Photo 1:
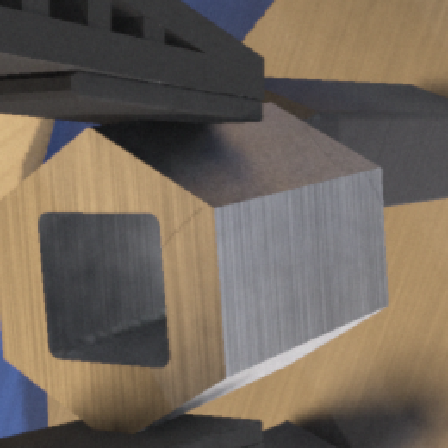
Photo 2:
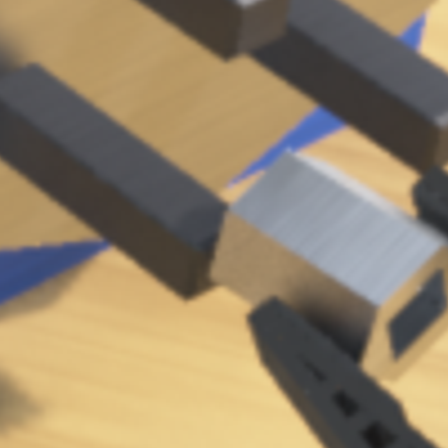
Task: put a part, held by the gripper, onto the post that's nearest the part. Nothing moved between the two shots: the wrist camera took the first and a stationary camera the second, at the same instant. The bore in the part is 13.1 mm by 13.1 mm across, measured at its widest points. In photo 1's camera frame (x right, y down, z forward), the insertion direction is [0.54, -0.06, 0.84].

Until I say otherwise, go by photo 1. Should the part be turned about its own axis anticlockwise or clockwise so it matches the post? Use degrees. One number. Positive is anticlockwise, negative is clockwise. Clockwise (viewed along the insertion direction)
-23

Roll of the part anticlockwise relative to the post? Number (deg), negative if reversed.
23

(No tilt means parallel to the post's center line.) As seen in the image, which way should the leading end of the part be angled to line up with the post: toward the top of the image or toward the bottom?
bottom

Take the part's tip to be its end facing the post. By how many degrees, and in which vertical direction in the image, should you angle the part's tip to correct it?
4° down
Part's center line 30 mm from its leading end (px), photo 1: [107, 286]
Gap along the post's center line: 2 mm
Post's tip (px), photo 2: [221, 264]

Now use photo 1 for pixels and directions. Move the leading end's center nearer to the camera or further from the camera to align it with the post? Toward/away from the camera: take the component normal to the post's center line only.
Further
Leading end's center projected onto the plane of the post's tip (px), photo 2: [258, 212]

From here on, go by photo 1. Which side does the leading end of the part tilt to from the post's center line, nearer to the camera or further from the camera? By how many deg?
Nearer, 2 degrees

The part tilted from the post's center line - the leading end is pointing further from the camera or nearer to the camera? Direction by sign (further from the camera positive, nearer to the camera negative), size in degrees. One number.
-2
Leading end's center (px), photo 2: [265, 218]
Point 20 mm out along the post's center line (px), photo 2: [310, 331]
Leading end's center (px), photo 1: [281, 234]
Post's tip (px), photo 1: [247, 148]
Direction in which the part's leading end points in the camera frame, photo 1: [0.57, -0.14, 0.81]

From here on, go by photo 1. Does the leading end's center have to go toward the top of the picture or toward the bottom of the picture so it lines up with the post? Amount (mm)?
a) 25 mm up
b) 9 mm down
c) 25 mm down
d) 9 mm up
d
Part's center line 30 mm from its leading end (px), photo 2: [413, 312]
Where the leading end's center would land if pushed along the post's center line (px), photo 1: [288, 233]
